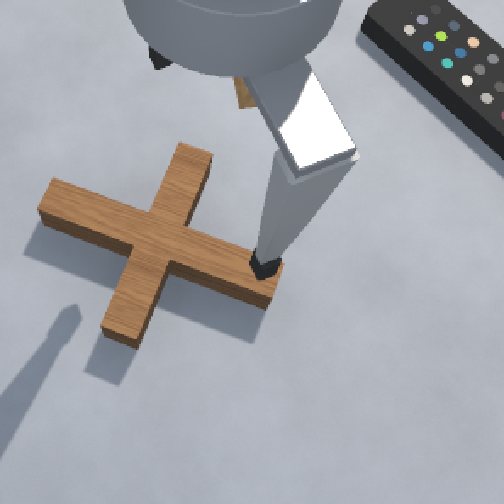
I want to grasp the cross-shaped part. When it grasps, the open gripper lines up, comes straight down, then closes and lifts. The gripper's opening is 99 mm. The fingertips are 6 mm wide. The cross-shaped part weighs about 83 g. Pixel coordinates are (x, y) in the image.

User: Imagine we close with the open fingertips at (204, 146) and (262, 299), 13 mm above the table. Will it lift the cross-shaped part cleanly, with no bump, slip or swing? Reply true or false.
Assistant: false
